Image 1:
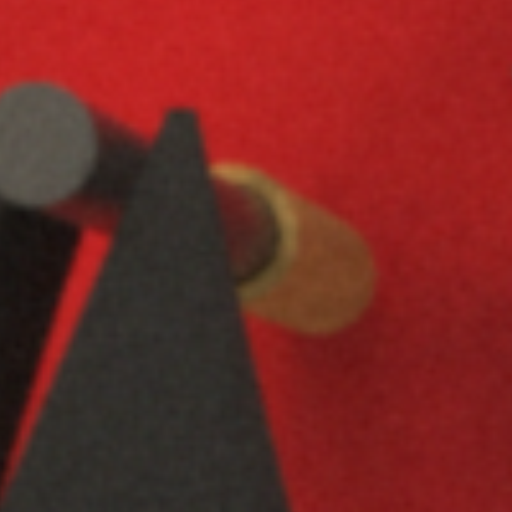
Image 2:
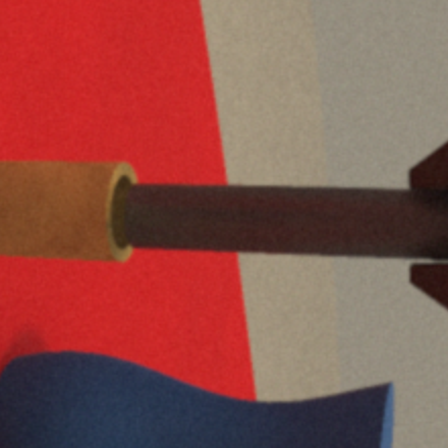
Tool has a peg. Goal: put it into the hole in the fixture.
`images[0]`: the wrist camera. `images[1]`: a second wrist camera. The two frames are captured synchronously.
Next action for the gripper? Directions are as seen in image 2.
It's lined up and straight, so slide it straight in.
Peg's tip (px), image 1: [229, 232]
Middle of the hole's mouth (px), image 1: [229, 234]
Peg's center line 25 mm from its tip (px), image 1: [154, 198]
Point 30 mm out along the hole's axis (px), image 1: [138, 192]
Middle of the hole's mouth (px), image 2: [123, 212]
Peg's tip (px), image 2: [135, 215]
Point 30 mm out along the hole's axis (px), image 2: [398, 221]
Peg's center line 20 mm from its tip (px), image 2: [316, 221]
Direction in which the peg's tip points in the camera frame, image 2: [-0.93, -0.03, 0.36]
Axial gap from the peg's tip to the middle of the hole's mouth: 1.4 mm
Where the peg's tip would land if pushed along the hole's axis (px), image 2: [123, 215]
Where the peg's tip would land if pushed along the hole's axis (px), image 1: [233, 234]
